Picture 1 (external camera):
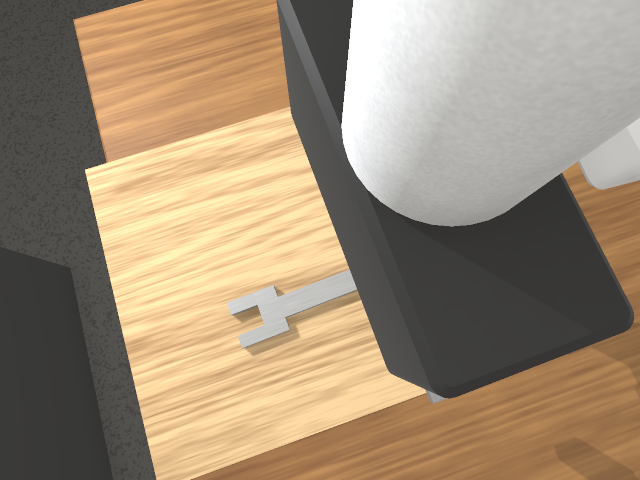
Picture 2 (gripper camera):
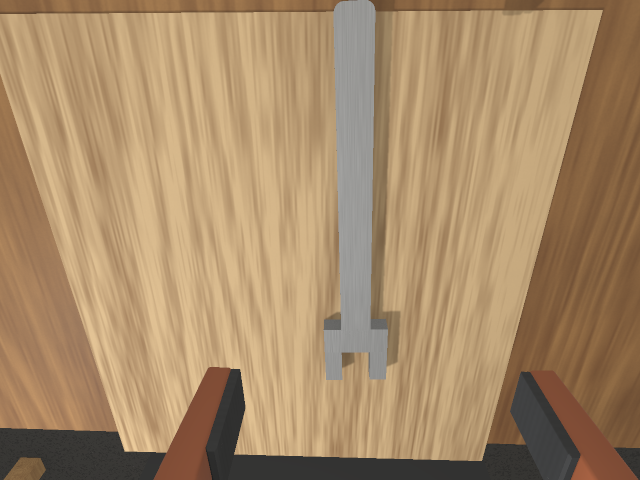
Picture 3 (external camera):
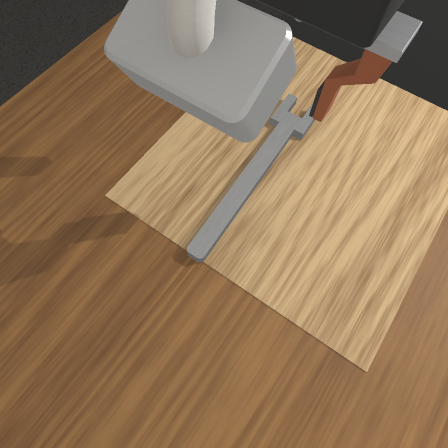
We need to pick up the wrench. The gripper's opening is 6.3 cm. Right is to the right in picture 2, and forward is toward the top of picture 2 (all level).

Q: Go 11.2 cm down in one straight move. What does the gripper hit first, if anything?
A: The table
